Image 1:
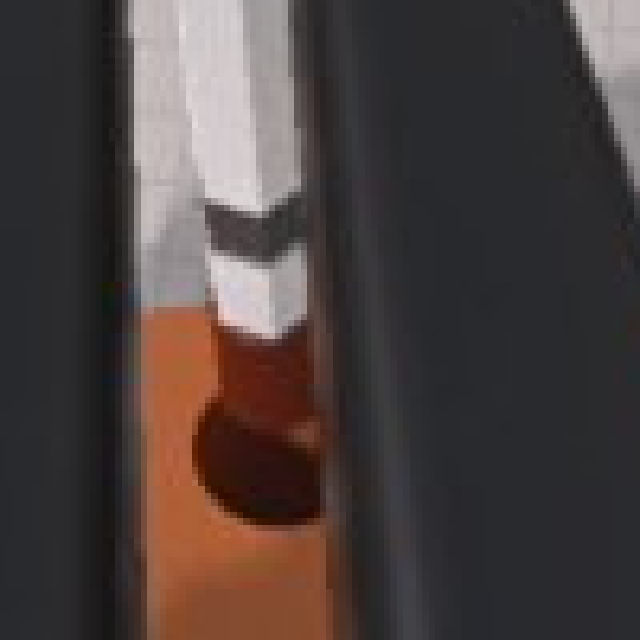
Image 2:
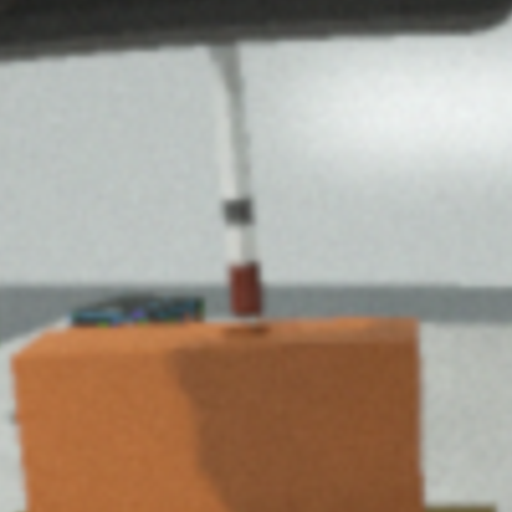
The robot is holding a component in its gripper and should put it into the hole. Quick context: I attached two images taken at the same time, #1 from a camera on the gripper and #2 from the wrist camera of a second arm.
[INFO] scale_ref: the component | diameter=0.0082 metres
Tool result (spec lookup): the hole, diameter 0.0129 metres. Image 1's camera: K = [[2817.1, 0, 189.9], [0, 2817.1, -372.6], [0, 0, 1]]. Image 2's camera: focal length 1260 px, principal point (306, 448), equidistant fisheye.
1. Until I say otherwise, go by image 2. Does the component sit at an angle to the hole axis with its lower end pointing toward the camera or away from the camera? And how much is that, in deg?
toward, 1°
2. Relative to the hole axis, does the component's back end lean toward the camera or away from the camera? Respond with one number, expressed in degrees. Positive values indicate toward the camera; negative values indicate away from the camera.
-1
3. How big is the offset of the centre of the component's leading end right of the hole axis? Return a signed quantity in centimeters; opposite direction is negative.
0.05
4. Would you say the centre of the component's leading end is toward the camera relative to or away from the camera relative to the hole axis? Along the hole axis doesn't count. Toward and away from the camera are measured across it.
away
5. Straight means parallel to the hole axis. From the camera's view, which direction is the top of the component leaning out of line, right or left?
Left
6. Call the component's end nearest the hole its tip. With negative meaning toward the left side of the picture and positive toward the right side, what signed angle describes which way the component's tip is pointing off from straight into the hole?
+2°
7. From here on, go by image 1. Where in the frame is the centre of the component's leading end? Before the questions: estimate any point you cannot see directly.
(275, 388)
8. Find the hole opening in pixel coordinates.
(279, 447)
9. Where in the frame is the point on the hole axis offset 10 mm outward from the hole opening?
(277, 377)
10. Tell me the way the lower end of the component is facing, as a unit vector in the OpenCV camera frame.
[0.07, 0.70, 0.71]
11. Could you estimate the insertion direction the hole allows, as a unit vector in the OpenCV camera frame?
[0.03, 0.70, 0.71]
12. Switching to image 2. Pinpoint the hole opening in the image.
(247, 330)
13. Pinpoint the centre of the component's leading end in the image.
(248, 316)
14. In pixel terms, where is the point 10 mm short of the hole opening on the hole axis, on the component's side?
(245, 290)
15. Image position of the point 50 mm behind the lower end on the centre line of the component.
(229, 112)
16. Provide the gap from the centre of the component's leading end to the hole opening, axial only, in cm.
0.28 cm
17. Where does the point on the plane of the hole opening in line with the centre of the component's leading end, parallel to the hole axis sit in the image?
(249, 328)
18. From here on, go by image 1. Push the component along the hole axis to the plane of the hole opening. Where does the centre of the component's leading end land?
(275, 408)
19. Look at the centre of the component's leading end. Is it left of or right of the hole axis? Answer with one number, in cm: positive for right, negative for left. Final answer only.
-0.02
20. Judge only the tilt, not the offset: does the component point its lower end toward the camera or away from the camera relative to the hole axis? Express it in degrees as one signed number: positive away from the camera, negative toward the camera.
0
